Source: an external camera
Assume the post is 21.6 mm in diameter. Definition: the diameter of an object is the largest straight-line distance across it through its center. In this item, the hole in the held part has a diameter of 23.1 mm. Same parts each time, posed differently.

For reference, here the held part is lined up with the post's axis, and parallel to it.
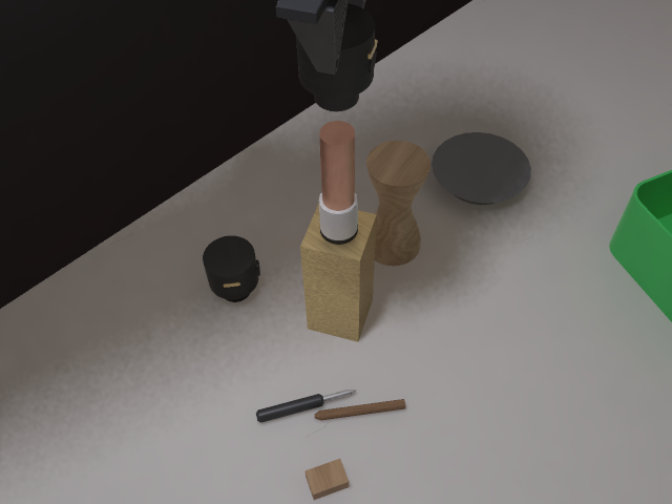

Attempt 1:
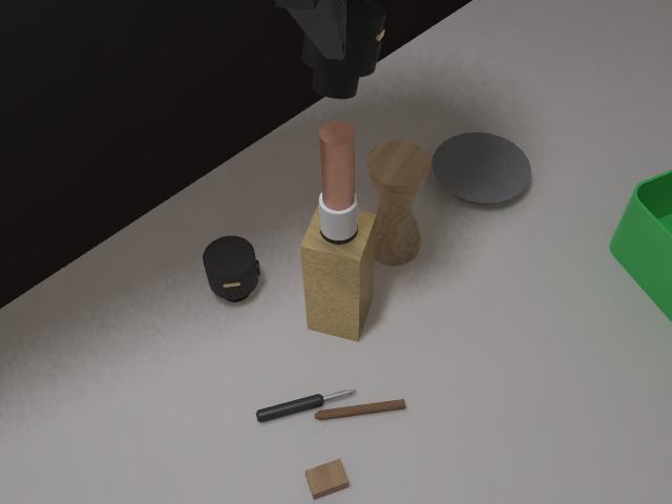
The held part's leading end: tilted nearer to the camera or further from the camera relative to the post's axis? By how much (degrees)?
19° nearer
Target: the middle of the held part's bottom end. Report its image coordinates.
(334, 90)

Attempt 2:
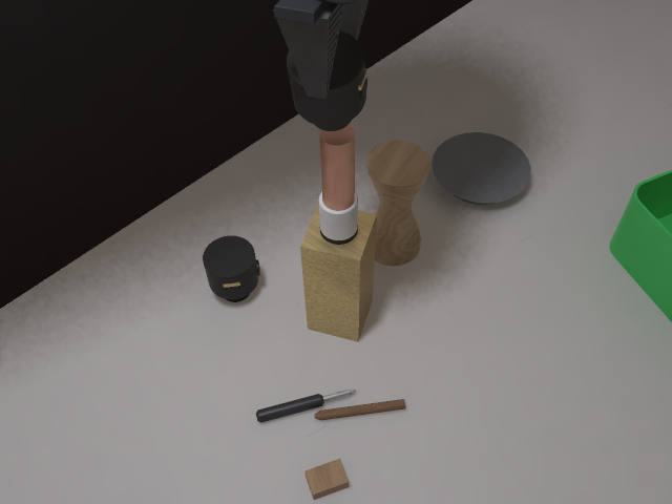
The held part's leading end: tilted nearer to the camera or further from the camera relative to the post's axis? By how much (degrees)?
12° further
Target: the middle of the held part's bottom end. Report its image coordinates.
(332, 113)

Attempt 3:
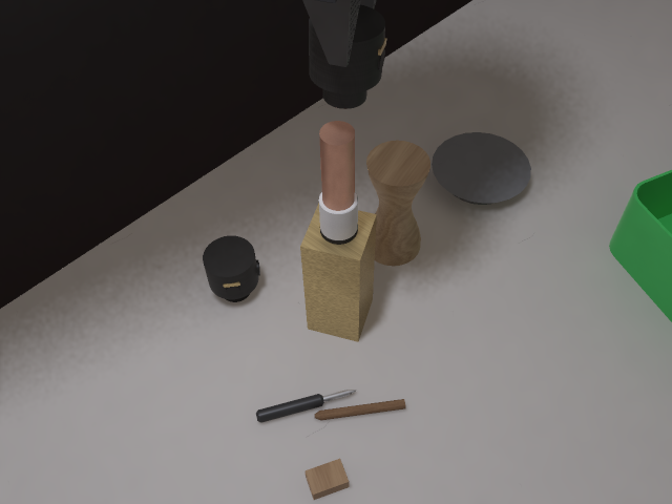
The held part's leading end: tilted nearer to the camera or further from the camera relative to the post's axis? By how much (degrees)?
5° nearer
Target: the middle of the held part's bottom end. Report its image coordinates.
(344, 96)

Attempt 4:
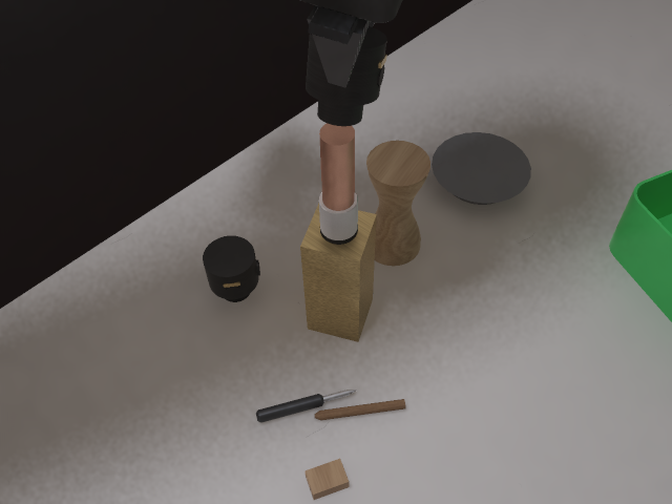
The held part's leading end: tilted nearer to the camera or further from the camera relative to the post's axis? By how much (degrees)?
17° nearer
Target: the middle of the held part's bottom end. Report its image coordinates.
(339, 116)

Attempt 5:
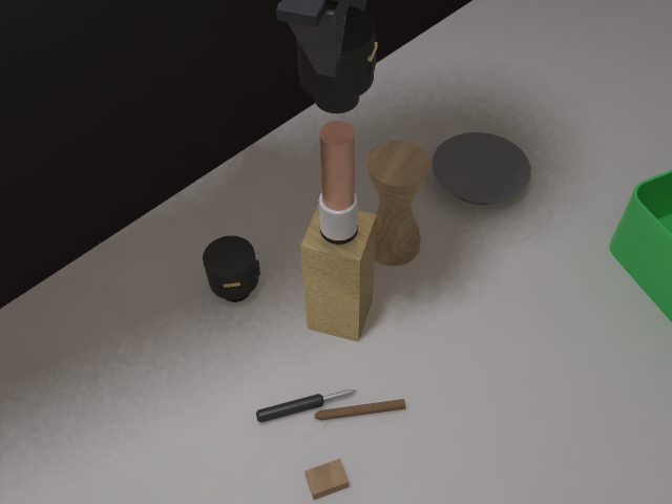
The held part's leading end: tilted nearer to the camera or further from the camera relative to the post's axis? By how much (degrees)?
0°
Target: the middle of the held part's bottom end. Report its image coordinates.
(336, 98)

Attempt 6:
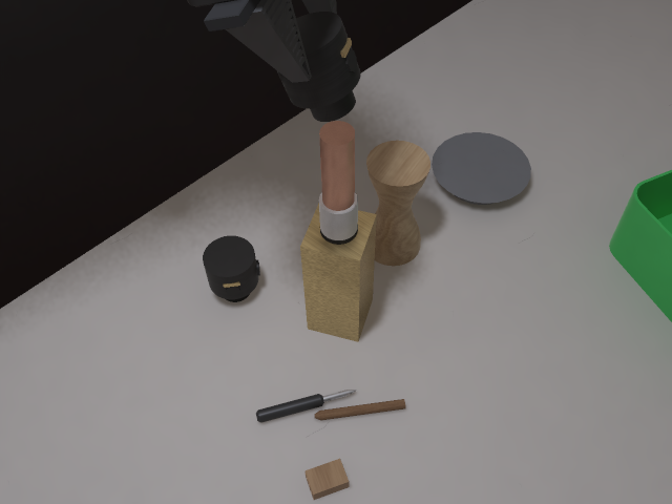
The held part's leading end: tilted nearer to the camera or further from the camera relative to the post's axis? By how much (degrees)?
6° nearer
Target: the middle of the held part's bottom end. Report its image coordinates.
(334, 107)

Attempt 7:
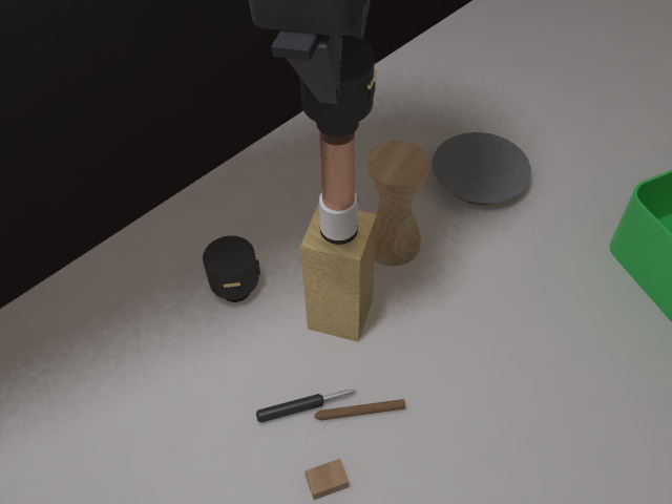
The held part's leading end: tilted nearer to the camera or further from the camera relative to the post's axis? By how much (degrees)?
0°
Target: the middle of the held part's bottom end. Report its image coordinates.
(337, 122)
